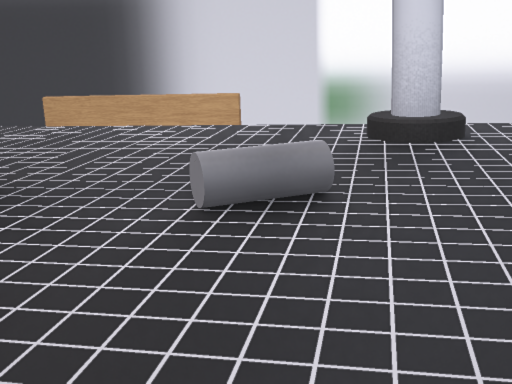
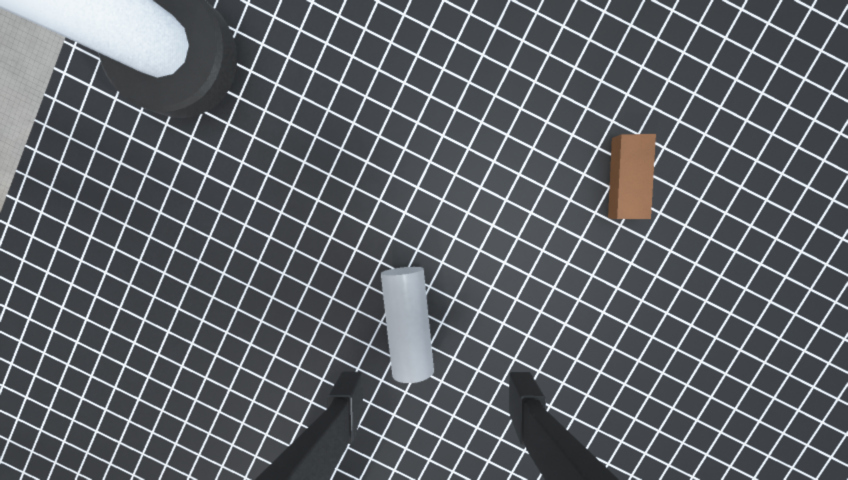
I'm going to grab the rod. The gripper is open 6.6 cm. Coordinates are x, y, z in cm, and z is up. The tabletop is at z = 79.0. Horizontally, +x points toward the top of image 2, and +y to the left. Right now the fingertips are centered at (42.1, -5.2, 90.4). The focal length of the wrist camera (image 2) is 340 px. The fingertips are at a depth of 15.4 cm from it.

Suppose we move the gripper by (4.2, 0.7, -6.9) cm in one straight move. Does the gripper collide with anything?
No.

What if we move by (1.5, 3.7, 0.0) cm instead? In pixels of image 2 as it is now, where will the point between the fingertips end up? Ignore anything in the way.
(353, 360)

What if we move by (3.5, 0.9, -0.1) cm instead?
(416, 317)

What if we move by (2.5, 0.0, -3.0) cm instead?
(435, 317)

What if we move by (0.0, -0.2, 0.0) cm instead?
(438, 393)

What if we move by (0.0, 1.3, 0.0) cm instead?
(407, 392)

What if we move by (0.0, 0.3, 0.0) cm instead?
(428, 392)

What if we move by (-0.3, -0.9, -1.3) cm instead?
(452, 385)
